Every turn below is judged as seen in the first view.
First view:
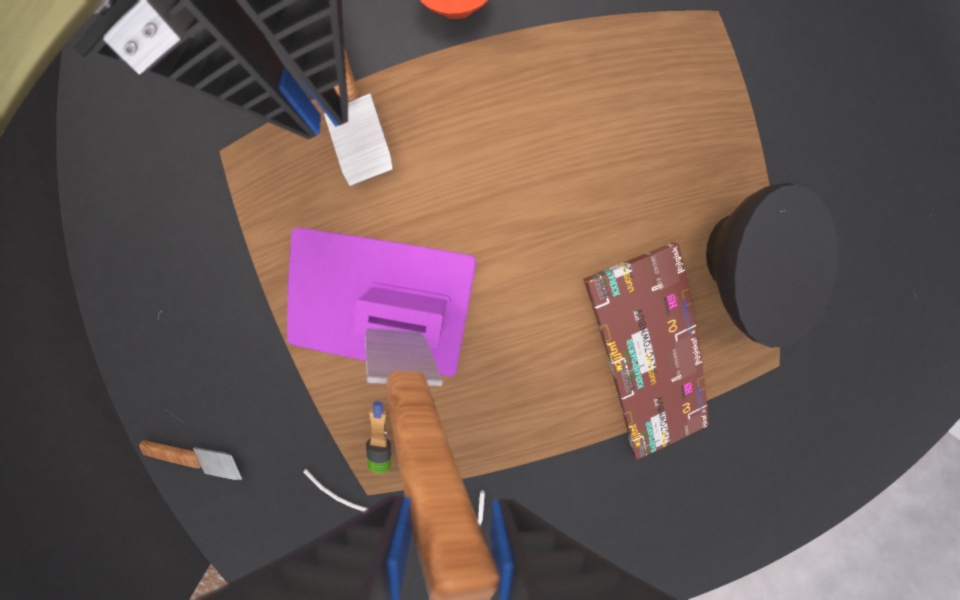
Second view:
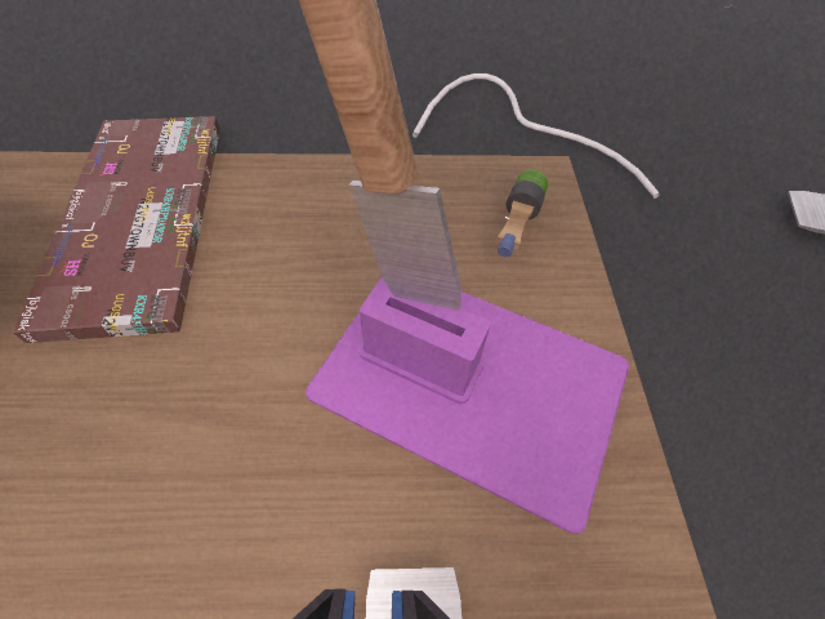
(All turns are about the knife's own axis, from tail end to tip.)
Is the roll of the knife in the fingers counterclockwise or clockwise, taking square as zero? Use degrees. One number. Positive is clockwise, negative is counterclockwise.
8.6
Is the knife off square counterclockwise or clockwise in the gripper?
clockwise
